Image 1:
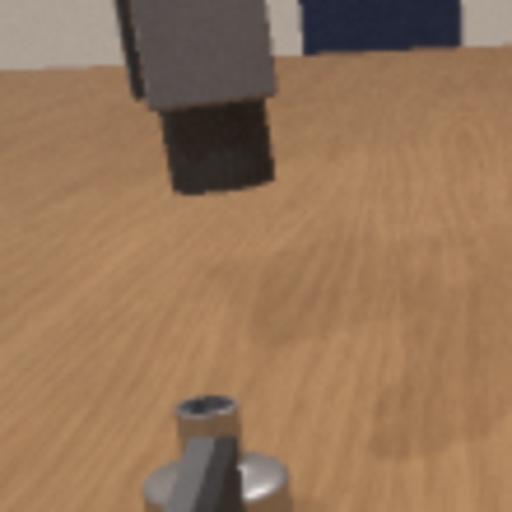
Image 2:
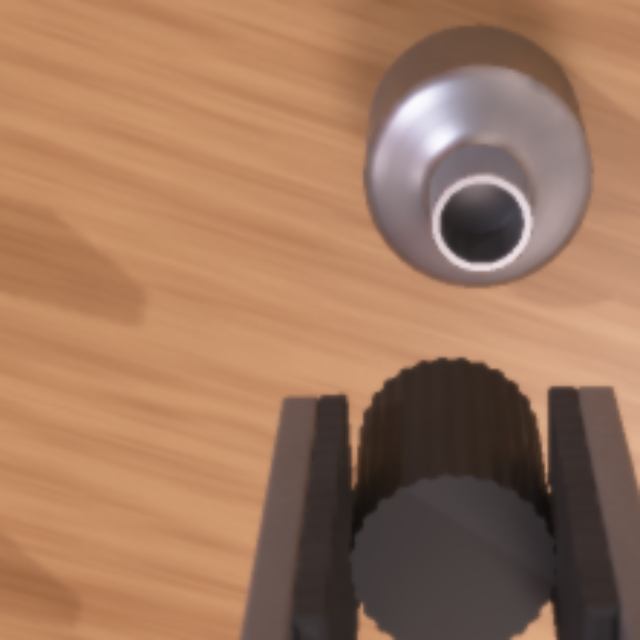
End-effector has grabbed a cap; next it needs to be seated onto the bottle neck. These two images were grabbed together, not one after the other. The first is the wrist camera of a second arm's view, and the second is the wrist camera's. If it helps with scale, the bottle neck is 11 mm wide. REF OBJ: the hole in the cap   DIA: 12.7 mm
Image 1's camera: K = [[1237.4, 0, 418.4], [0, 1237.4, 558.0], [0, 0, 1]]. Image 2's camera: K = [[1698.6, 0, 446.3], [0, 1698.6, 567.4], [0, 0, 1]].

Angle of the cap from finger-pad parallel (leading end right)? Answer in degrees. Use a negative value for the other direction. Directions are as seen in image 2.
0

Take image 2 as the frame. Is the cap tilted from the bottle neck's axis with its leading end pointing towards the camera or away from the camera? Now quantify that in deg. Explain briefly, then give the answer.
If it were straight, the cap would be seen about 27° from end-on
It's seen about 25° from end-on
Its tail end leans 27 - 25 = 2° towards the camera, so its leading end points away from the camera
=> Away, 2°

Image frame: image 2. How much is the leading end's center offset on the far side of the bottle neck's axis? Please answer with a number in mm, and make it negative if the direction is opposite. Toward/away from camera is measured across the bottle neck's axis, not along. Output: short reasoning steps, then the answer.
Image 2: leading end at (449, 441), bottle neck at (481, 224)
Image 1: leading end at (224, 184), bottle neck at (206, 404)
Let g be the gap along the axis, d the offset away from image 2's camera, and s the offset to the right in image 2
s ≈ -4.3 mm
In image 2 it looks 18.7 mm out along the axis: 0.35 g + 0.94 d + 0.03 s = 18.7
In image 1 it looks 33.7 mm out along the axis: 0.95 g + 0.04 d + 0.31 s = 33.7
Solving: g = 36.6 mm, d = 6.4 mm
=> 6.4
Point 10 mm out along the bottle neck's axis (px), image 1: (198, 347)
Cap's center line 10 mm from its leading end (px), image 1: (213, 117)
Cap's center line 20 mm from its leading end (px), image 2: (453, 547)
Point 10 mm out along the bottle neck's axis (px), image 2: (484, 259)
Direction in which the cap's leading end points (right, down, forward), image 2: [-0.01, -0.49, 0.87]
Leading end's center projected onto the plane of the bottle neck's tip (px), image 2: (445, 285)
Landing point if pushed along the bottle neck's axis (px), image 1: (249, 406)

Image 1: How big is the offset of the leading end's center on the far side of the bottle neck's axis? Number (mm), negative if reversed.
-3.1
